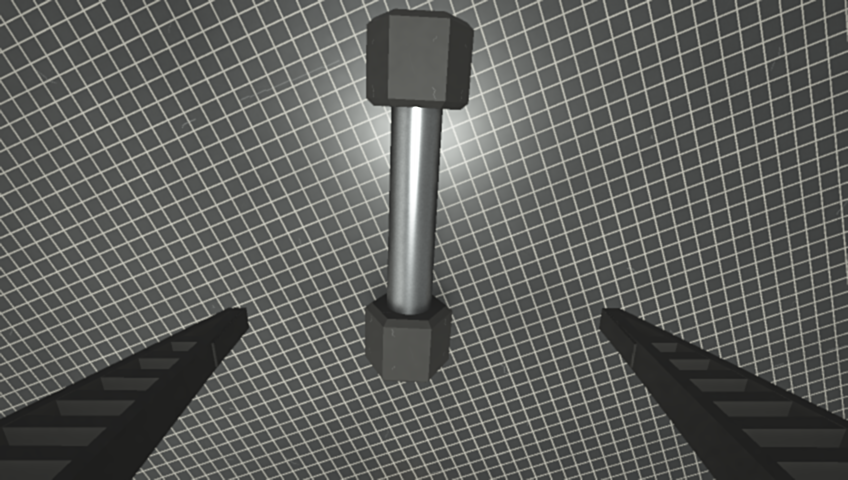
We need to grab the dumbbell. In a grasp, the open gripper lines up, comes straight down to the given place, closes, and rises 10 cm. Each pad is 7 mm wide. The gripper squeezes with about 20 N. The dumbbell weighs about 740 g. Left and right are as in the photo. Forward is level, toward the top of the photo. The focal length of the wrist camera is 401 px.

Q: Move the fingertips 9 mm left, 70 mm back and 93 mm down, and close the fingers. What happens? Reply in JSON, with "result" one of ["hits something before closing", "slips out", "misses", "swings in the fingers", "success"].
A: {"result": "swings in the fingers"}
